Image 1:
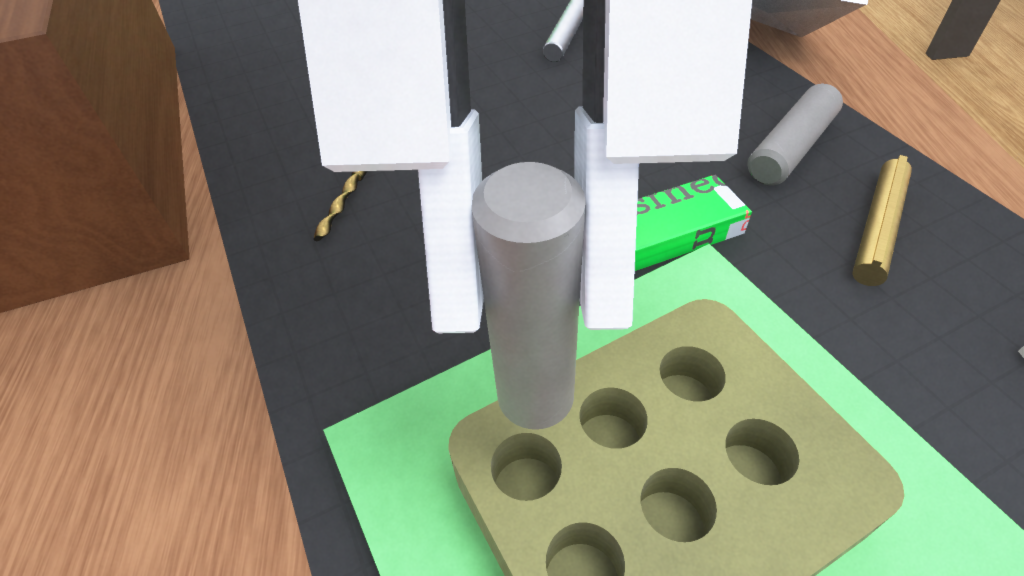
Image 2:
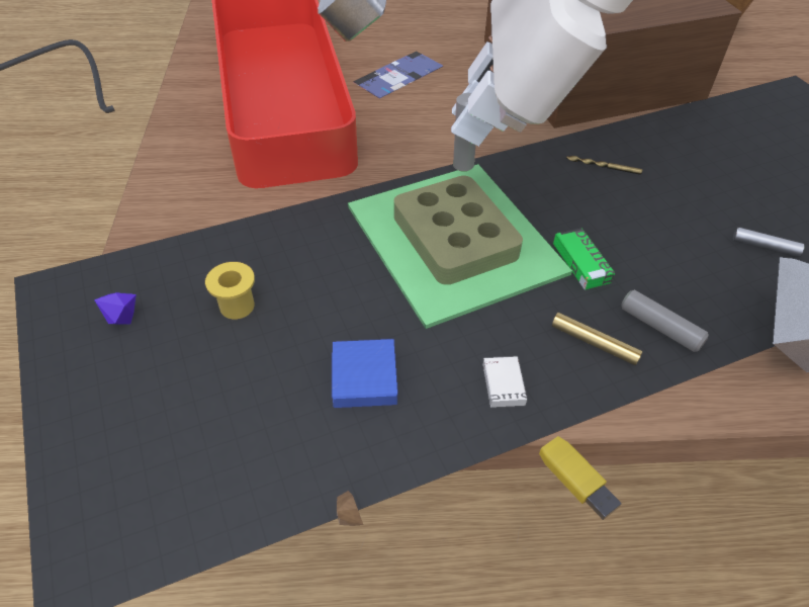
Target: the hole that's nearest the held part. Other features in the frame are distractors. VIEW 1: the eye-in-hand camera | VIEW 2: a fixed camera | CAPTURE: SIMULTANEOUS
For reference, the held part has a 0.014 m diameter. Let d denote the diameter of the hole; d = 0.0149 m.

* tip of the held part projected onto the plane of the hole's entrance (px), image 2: [460, 192]
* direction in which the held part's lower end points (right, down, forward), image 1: [0.04, 0.64, 0.77]
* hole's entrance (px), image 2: [456, 190]
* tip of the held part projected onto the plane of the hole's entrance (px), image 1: [536, 451]
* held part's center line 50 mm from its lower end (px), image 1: [528, 199]
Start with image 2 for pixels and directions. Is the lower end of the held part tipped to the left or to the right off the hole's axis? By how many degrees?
right, 1.4 degrees
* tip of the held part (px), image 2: [463, 166]
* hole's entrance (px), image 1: [526, 465]
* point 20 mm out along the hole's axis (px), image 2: [458, 167]
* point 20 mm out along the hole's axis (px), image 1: [523, 419]
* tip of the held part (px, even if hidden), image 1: [535, 398]
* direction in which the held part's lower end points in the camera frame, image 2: [0.01, 0.66, 0.75]
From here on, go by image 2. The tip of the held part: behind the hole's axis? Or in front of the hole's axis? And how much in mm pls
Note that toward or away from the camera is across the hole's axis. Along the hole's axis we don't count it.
in front, 2.1 mm
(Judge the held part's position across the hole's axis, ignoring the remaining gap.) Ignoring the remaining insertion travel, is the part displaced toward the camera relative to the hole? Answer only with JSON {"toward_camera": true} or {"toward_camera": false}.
{"toward_camera": true}
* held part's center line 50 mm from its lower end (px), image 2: [467, 99]
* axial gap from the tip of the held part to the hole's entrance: 22.2 mm
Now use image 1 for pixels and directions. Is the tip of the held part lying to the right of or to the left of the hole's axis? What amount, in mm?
right, 2.3 mm
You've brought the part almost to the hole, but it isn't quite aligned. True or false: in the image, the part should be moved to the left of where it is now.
True
